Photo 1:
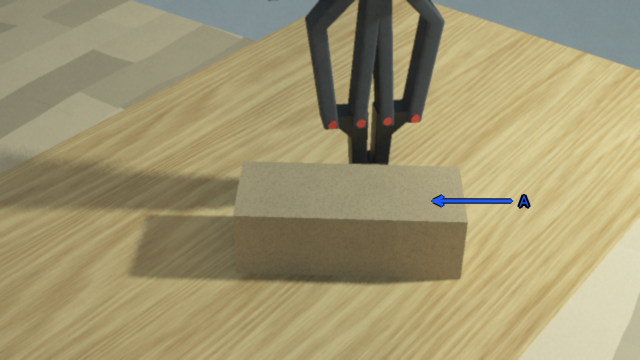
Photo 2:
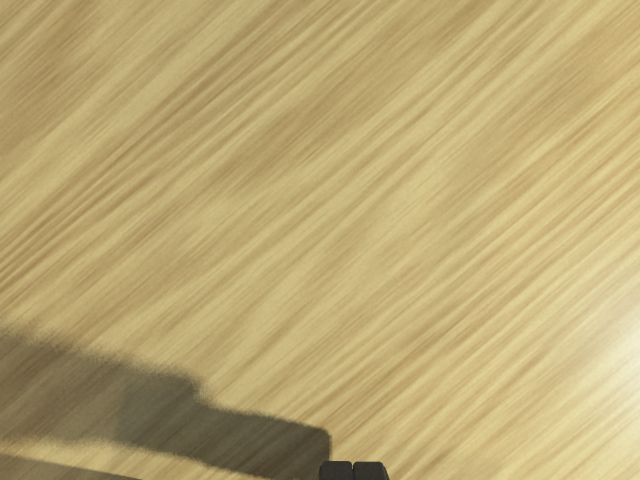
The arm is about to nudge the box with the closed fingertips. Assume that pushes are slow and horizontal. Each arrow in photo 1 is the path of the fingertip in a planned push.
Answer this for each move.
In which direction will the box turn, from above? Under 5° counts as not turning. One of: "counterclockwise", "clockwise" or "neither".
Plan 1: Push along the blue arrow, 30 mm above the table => neither
